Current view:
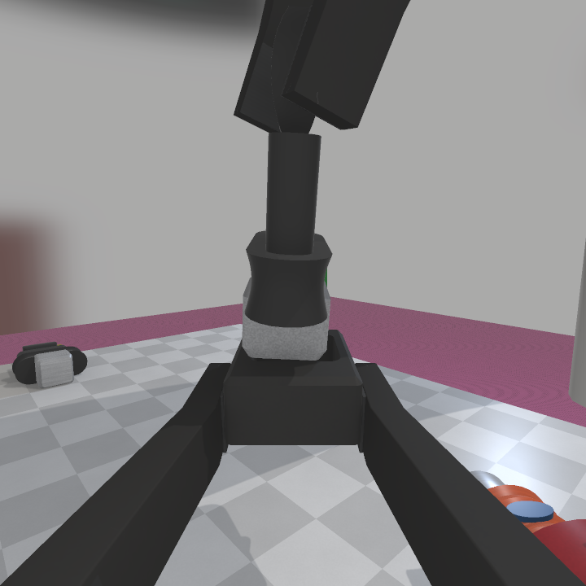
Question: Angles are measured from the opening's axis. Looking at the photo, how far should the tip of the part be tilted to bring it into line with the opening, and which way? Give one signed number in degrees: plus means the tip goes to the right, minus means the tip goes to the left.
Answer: 2.9°

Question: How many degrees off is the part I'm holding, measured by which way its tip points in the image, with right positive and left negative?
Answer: -2.9°

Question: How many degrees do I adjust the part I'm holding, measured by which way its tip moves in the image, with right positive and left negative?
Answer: 2.9°

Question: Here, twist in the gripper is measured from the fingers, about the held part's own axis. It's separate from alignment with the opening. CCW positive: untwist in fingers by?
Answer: +24.4°

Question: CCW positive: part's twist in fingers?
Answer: -24.4°

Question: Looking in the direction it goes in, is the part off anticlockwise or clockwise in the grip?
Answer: clockwise

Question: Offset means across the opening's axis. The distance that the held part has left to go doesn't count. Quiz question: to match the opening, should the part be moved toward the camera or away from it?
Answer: Away from it

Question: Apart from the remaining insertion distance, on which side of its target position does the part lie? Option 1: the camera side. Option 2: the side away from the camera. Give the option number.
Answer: 1

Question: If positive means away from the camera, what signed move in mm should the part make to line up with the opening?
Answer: +3.1 mm

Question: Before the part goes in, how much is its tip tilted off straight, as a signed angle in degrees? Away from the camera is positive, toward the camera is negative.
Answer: +5.6°

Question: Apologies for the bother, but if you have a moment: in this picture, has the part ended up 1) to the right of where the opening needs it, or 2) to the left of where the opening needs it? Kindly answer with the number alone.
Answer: 2

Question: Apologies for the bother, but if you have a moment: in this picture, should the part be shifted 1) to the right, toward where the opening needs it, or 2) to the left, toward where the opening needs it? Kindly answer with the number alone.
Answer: 1

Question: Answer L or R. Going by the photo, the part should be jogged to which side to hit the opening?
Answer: R
